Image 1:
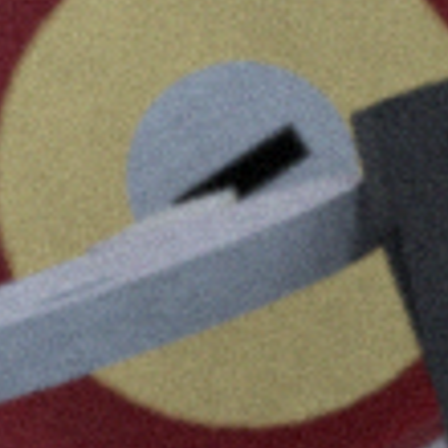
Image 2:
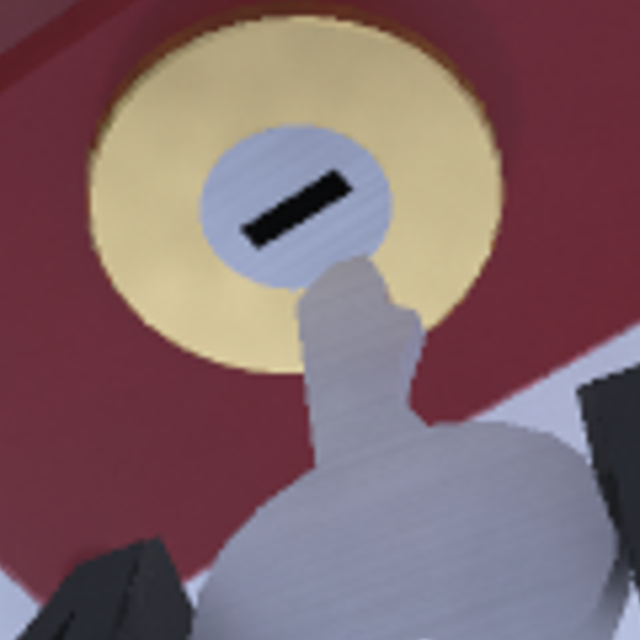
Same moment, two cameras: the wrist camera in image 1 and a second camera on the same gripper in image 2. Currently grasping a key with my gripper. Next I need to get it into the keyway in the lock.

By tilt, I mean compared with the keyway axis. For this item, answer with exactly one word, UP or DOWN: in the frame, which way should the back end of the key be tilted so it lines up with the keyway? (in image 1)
UP
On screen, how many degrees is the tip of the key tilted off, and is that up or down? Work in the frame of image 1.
2°, up
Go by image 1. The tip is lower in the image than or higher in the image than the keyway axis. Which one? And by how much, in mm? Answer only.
Lower, 2.2 mm
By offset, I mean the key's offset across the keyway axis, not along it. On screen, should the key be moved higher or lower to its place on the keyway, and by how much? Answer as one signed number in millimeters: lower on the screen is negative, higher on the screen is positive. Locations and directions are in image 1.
+2.2 mm
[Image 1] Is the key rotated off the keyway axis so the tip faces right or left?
Right
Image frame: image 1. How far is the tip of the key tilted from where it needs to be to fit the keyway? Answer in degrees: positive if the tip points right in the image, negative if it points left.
+2°
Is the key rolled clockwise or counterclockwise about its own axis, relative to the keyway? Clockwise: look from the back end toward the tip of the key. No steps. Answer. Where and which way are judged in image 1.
Clockwise
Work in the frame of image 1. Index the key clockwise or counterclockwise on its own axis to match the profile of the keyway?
Counterclockwise
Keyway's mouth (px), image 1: [241, 177]
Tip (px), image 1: [173, 225]
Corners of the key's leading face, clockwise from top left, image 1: [147, 216], [188, 202], [199, 234], [158, 248]
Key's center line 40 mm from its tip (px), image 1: [95, 313]
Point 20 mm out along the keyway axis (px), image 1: [229, 196]
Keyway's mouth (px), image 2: [296, 209]
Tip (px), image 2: [353, 269]
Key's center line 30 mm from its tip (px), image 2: [397, 536]
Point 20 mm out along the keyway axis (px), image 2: [308, 368]
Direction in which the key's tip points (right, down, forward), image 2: [-0.10, -0.64, 0.76]
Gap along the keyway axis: 11.6 mm
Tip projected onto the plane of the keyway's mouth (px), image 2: [343, 182]
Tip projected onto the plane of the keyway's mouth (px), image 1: [184, 212]
